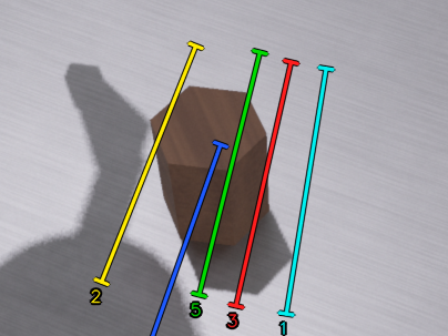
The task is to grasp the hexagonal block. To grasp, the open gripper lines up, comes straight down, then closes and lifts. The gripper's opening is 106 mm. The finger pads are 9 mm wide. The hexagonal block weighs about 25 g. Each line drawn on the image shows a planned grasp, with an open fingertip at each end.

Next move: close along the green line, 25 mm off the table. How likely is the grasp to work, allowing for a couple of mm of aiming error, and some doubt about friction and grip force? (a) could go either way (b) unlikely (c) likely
c
